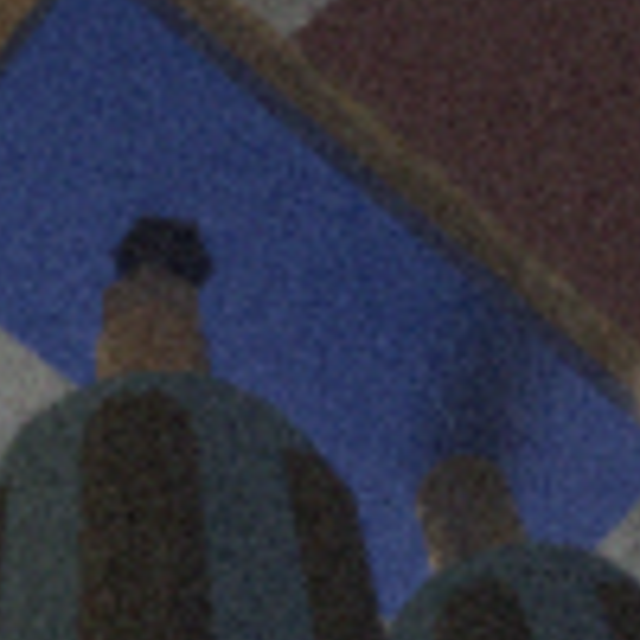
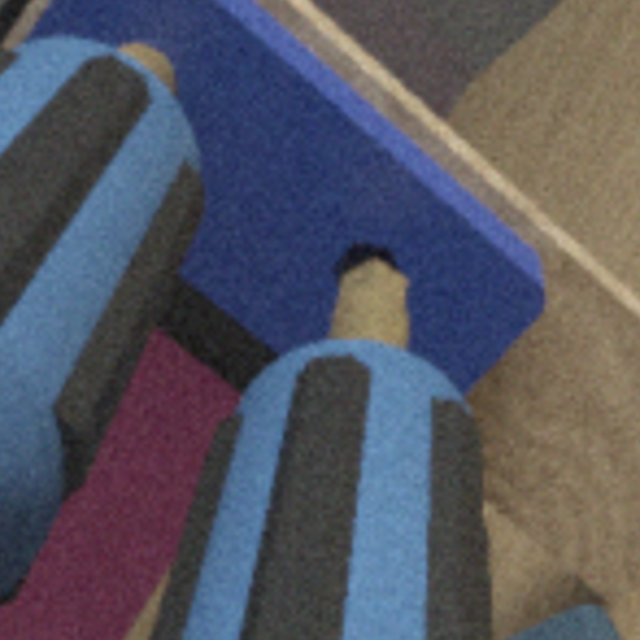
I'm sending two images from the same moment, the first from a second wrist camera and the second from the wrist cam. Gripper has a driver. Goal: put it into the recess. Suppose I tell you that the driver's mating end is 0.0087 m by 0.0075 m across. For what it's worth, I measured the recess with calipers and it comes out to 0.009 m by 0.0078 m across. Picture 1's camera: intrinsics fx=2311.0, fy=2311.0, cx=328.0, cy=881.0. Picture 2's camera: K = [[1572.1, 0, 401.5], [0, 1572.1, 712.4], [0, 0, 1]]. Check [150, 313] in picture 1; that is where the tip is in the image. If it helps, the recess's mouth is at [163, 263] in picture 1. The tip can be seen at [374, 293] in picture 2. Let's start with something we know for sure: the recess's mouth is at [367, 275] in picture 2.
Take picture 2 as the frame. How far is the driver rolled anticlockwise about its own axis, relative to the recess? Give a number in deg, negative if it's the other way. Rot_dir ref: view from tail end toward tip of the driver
-21

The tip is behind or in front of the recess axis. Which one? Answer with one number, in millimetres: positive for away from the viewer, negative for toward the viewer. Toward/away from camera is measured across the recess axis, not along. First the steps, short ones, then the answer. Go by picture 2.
Picture 2: tip at [374, 293], recess at [367, 275]
Picture 1: tip at [150, 313], recess at [163, 263]
Let g be the gap along the axis, d the offset away from picture 2's camera, and s the offset to the right in picture 2
s ≈ 1.1 mm
In picture 2 it looks 1.9 mm out along the axis: 0.32 g + 0.95 d - 0.01 s = 1.9
In picture 1 it looks 3.9 mm out along the axis: 0.3 g - 0.94 d - 0.16 s = 3.9
Solving: g = 9.7 mm, d = -1.2 mm
=> -1.2

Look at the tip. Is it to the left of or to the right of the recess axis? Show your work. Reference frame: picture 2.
Tip at [374, 293], recess at [367, 275]
Gap along the axis ≈ 9.7 mm
Pushed straight in, it lands at [377, 267]
Its miss has a component of 9.0 px to the right
Scale that way ≈ 8.11 px/mm
Offset = 9.0 / 8.11 = 1.1 mm
=> right
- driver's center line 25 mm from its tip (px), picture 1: [156, 426]
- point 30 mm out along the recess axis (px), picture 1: [171, 388]
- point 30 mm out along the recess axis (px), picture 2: [354, 366]
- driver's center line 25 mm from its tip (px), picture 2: [364, 374]
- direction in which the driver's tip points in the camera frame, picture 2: [0.03, -0.56, 0.83]
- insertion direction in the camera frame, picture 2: [0.03, -0.56, 0.83]
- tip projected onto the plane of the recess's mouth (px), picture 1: [148, 276]
